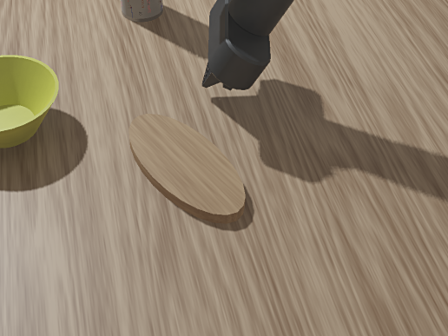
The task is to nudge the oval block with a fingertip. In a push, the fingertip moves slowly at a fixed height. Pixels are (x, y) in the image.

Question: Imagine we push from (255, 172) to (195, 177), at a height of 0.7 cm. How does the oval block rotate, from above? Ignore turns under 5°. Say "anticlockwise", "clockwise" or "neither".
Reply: clockwise
